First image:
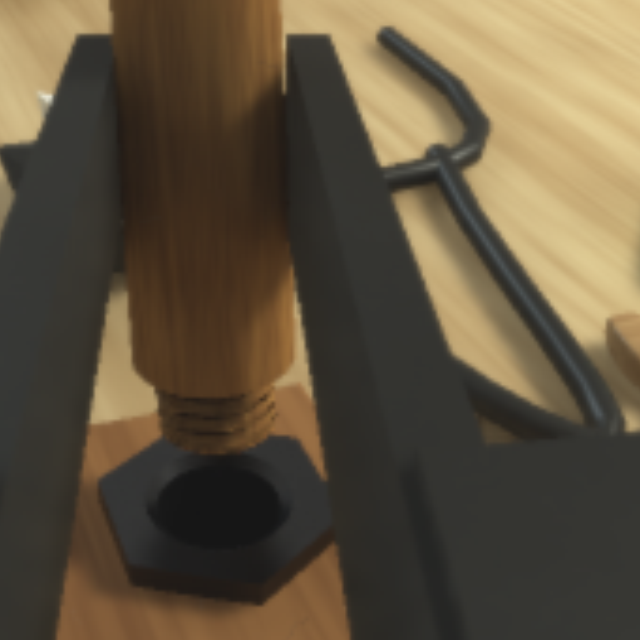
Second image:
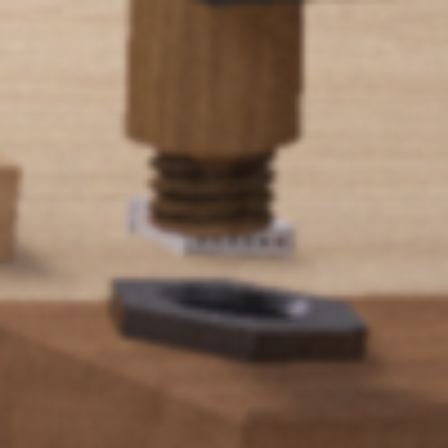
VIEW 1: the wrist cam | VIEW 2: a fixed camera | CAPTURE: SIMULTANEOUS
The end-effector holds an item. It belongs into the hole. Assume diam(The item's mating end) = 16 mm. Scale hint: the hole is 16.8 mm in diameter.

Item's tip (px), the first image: (217, 424)
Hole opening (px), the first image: (218, 498)
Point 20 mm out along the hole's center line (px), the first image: (219, 385)
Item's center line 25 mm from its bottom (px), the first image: (208, 258)
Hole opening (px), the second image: (237, 302)
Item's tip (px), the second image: (210, 224)
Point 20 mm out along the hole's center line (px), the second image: (258, 139)
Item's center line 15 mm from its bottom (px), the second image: (213, 101)
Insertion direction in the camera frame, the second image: [-0.09, 0.97, 0.21]
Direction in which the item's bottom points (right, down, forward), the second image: [0.02, 0.96, 0.28]
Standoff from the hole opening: 9.4 mm
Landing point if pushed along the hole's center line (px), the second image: (200, 300)
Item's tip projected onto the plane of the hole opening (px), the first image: (217, 474)
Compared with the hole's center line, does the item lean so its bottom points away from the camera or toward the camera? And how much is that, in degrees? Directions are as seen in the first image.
Toward, 7°
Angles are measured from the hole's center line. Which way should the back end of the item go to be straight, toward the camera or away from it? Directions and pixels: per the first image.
Toward the camera, by 7°.
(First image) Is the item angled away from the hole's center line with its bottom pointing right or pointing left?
Right
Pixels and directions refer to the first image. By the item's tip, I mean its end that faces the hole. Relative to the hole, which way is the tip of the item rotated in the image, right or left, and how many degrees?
Right, 3 degrees
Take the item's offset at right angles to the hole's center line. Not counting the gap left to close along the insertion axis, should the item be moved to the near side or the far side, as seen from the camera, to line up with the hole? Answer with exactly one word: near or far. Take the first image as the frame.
near
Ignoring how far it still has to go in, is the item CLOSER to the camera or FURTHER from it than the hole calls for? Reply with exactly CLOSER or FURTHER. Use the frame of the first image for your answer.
FURTHER
